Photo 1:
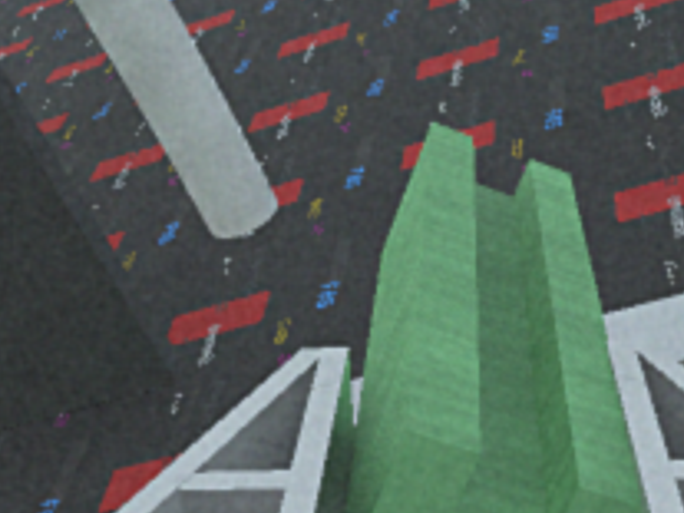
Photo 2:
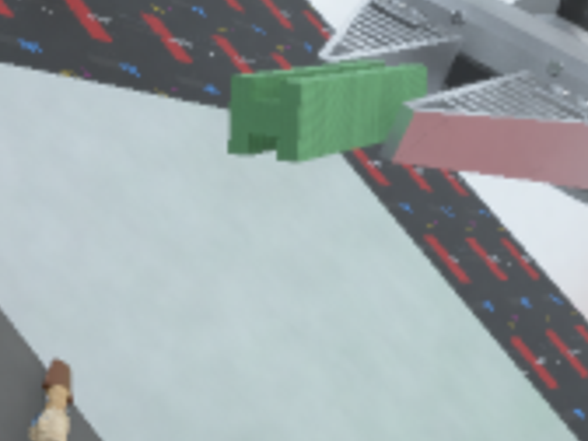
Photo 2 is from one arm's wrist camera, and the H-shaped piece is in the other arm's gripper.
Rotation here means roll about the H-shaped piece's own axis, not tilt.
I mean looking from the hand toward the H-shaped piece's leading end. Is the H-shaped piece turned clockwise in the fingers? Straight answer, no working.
yes
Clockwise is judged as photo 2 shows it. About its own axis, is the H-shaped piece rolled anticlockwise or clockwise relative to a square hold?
anticlockwise
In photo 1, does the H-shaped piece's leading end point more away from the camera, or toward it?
away
